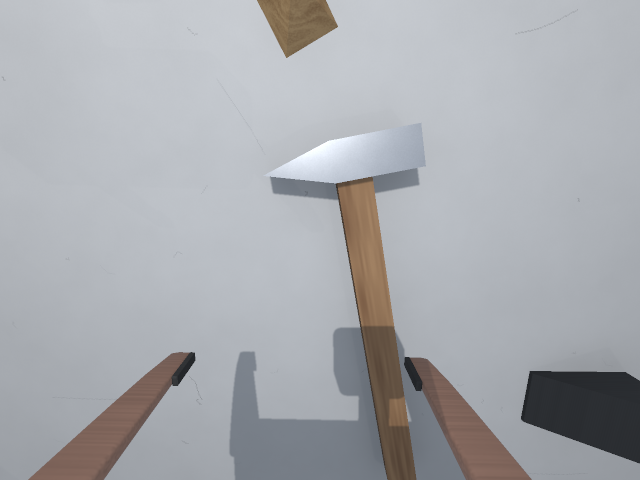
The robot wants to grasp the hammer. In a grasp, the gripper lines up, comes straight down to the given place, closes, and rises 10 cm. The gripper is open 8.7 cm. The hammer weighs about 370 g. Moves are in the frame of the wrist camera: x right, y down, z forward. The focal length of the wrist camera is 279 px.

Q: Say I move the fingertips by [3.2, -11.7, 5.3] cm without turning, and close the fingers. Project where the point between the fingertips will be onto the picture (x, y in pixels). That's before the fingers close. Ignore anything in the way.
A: [359, 128]

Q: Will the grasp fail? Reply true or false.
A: true

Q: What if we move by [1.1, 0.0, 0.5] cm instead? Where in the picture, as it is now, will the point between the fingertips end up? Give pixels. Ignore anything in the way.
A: [326, 353]

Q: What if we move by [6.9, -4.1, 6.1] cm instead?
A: [415, 252]

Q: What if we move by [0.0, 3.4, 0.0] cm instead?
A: [300, 438]

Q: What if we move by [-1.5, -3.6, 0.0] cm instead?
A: [265, 272]

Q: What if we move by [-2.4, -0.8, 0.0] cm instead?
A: [242, 340]

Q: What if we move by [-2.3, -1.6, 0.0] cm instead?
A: [244, 320]

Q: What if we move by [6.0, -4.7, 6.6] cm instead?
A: [398, 244]
